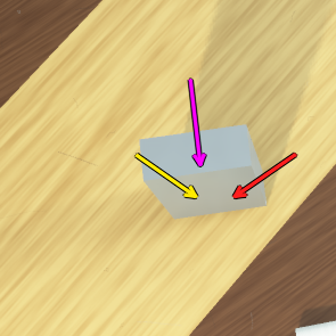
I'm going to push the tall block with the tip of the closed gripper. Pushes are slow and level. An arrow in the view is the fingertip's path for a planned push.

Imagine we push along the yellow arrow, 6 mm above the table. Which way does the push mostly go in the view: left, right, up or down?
right

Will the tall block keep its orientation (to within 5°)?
No.
